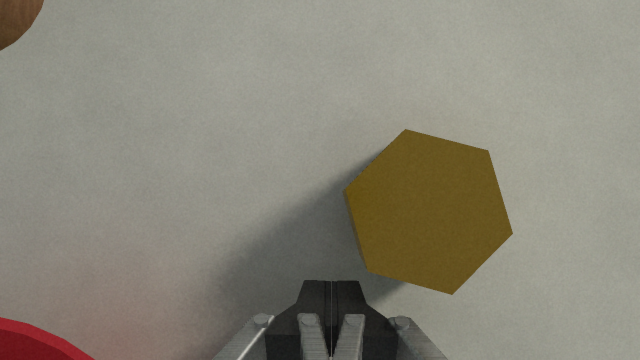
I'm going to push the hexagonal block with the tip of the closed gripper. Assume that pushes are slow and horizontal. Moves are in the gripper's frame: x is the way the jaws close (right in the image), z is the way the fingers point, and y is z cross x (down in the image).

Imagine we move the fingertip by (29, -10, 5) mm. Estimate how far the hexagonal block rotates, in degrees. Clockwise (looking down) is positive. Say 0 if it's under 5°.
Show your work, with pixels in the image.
The push goes from (331, 296) to (406, 267).
In the image, it goes mostly right.
The center of mass is at (415, 209).
The push's line passes below the center of mass.
Pushing right, below the center of mass, turns it counterclockwise.
Answer: -21

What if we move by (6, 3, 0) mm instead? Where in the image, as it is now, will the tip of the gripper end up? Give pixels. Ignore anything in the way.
(347, 303)
